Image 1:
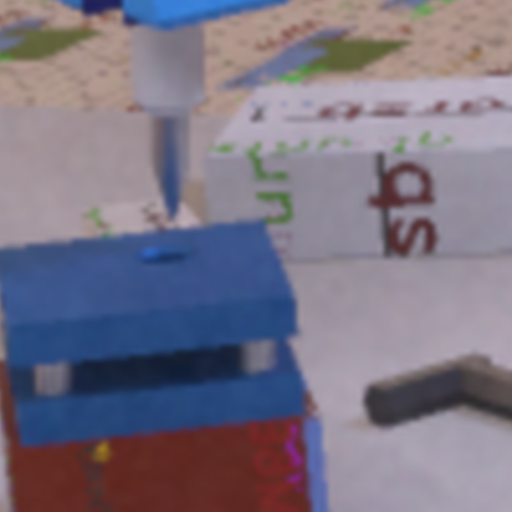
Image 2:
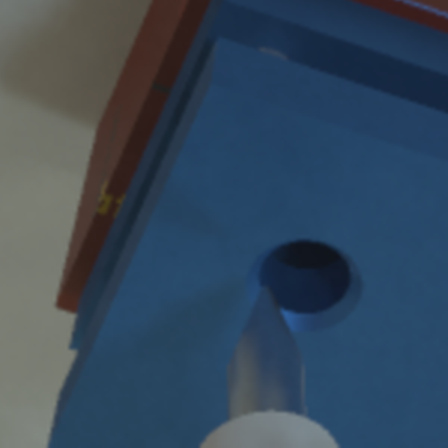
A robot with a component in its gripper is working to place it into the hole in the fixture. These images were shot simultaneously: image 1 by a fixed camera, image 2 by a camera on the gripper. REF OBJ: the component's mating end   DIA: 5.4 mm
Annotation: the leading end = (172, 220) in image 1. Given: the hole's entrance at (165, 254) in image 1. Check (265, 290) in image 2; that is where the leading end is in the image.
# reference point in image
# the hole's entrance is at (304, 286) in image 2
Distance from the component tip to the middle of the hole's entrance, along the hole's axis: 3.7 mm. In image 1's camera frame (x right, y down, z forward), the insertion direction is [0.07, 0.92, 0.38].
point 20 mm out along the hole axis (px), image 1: (150, 114)
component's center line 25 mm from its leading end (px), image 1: (167, 46)
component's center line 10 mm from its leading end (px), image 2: (266, 386)
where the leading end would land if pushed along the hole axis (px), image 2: (268, 255)
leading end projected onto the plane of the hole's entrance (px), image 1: (175, 246)

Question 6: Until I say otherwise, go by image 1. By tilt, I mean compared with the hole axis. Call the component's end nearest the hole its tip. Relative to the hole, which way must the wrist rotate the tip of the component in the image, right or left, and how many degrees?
Right, 4 degrees

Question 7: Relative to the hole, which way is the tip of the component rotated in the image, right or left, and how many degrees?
Left, 4 degrees

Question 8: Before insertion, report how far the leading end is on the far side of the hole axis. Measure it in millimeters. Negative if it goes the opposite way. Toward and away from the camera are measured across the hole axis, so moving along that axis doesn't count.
+3.7

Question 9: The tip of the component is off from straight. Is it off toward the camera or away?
away

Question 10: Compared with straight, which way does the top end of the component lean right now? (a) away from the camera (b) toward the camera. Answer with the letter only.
b

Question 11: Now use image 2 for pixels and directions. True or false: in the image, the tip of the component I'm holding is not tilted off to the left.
False

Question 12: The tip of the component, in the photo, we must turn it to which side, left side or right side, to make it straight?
right
